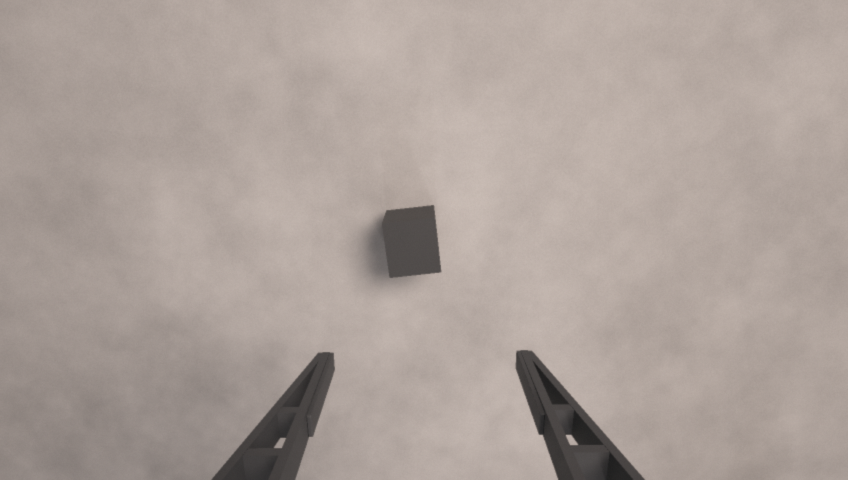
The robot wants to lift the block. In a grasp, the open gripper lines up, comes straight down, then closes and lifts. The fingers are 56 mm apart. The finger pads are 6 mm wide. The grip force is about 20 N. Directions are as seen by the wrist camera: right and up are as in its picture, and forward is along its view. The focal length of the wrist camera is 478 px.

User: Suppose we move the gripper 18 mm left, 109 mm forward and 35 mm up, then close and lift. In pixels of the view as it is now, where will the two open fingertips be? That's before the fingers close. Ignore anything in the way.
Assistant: (339, 243) and (443, 242)

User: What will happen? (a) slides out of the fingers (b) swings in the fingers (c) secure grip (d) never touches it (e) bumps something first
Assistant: c

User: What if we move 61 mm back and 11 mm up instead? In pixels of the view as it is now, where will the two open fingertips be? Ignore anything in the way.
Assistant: (271, 383) and (580, 380)

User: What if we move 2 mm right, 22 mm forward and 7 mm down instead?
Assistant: (353, 365) and (510, 363)

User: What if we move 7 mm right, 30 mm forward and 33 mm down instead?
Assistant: (369, 428) and (519, 427)

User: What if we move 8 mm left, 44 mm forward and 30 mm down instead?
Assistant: (335, 407) and (475, 406)

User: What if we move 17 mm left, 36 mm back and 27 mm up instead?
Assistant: (233, 285) and (473, 283)

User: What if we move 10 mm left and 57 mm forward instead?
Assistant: (335, 327) and (466, 326)

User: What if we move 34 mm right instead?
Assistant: (444, 361) and (625, 359)
